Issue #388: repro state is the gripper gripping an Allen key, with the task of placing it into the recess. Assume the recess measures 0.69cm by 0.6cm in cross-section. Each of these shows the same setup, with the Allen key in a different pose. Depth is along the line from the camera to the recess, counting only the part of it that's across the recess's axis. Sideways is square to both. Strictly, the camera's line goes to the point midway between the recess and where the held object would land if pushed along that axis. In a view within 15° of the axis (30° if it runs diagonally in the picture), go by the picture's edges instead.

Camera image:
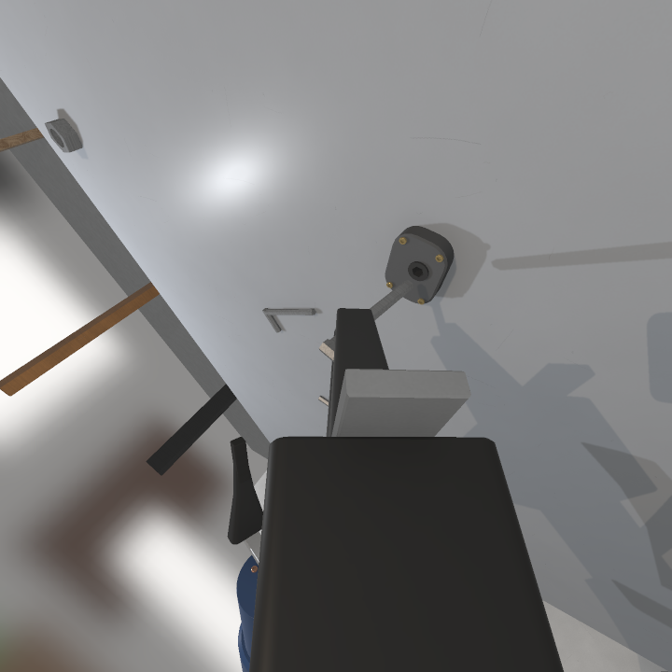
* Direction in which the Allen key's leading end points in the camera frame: [0.59, -0.47, 0.66]

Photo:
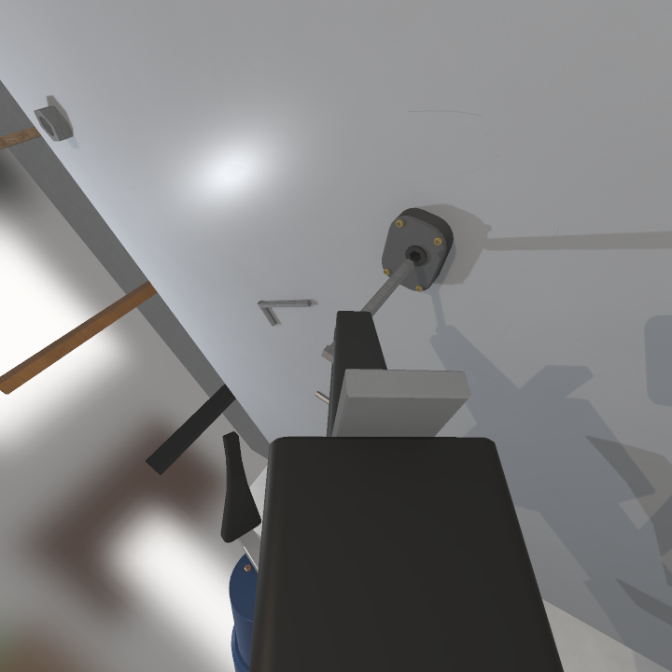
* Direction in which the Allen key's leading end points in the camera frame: [0.56, -0.64, 0.52]

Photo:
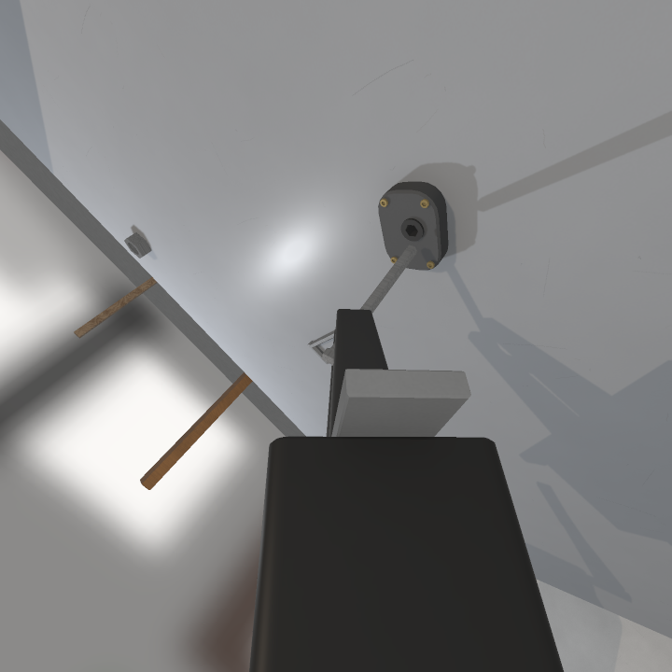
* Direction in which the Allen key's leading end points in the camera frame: [0.56, -0.73, 0.40]

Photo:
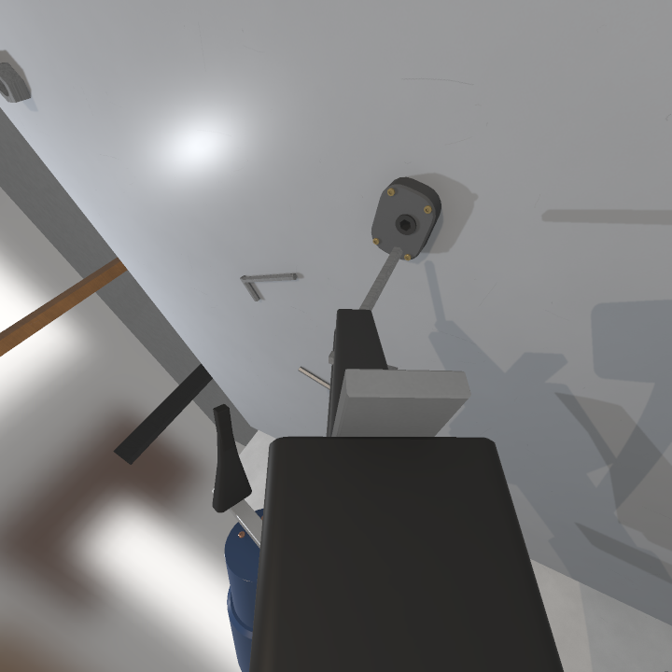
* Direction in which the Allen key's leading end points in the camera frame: [0.44, -0.75, 0.49]

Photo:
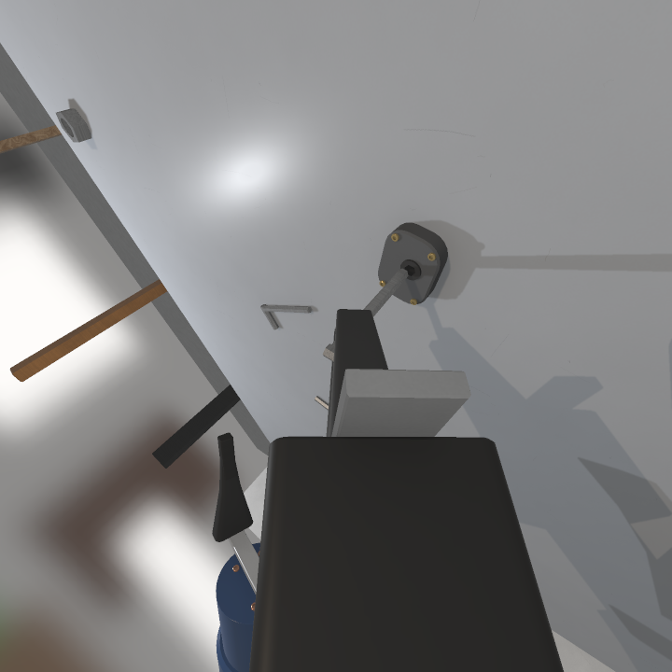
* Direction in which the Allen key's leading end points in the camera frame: [0.53, -0.58, 0.62]

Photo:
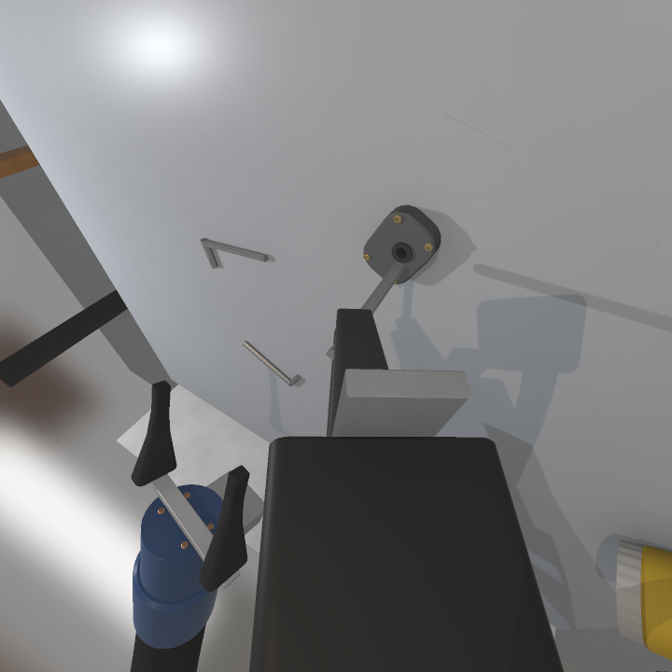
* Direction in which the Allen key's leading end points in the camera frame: [0.47, -0.62, 0.62]

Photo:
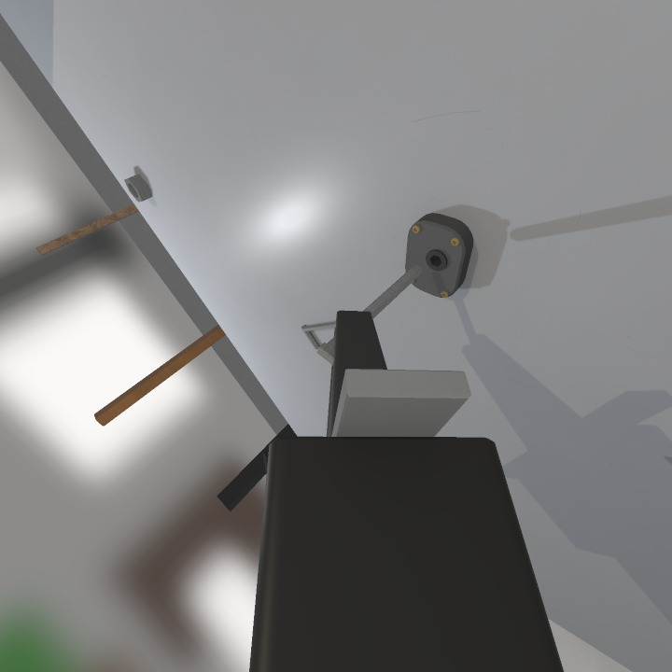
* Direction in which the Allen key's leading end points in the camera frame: [0.64, -0.58, 0.50]

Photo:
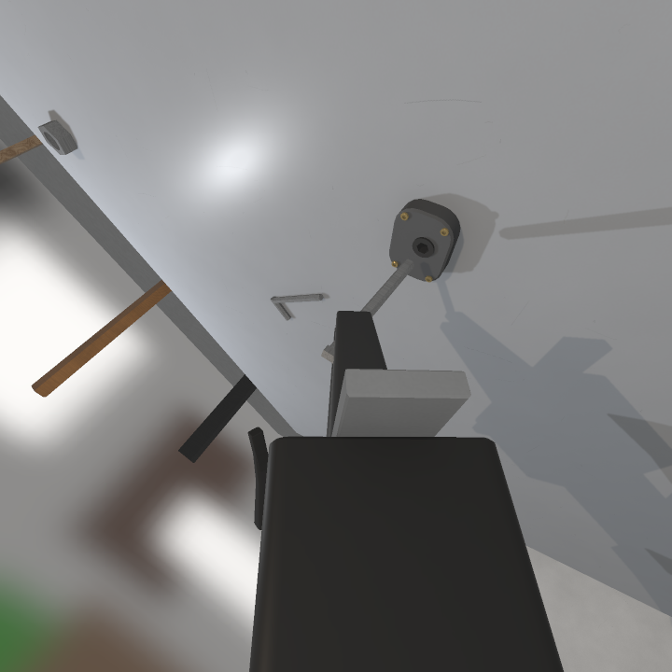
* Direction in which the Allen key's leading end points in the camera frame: [0.56, -0.64, 0.52]
